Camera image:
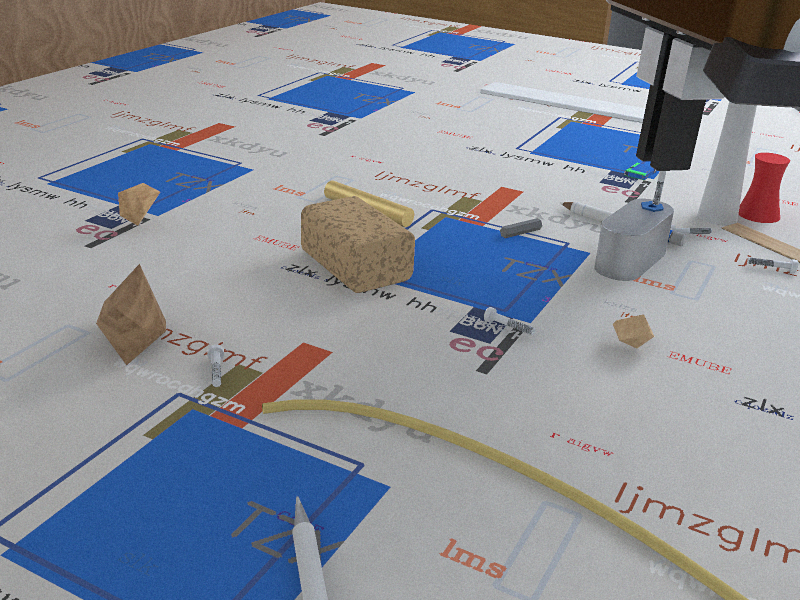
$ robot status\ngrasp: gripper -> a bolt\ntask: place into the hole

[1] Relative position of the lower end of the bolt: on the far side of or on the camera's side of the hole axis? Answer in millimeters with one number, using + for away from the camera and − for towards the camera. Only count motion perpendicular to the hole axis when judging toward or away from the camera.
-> -5
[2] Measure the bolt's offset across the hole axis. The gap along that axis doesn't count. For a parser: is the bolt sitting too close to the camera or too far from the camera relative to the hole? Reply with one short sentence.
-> It is too close to the camera.
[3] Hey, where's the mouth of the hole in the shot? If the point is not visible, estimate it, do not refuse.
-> (652, 205)
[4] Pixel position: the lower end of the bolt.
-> (655, 203)
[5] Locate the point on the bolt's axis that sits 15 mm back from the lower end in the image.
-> (661, 179)
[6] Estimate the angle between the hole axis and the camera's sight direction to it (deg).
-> 69.0 deg
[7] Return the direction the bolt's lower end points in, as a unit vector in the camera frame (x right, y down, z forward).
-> [-0.07, 0.88, 0.47]
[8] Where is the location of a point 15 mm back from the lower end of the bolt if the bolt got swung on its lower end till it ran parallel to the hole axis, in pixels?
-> (660, 179)
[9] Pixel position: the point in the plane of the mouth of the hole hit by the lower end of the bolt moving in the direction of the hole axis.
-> (654, 209)
